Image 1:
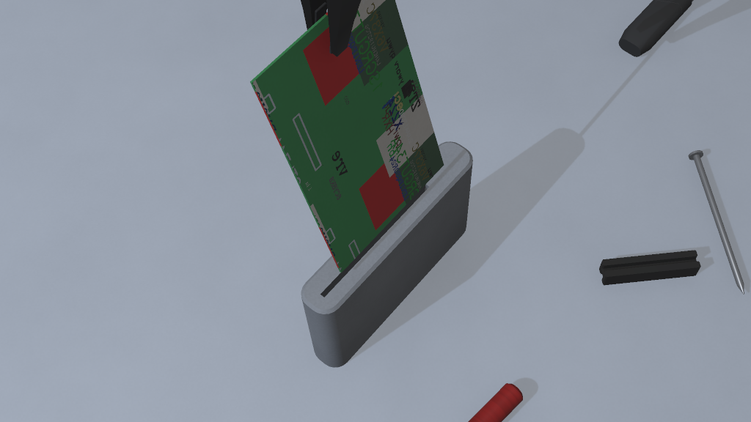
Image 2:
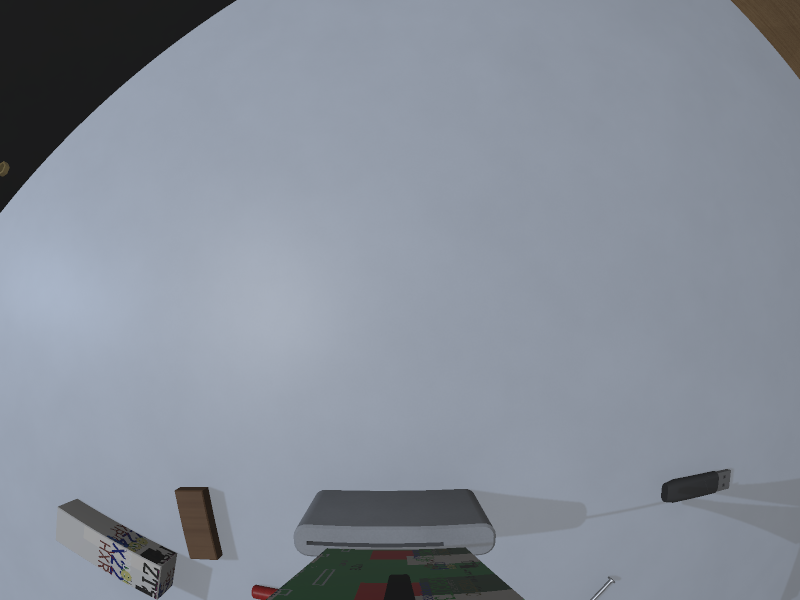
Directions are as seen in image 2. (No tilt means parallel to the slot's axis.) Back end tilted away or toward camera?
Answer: toward
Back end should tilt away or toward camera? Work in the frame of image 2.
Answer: away
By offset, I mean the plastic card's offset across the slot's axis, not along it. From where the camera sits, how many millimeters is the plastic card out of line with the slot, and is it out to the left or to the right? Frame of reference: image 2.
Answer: 8 mm, to the right
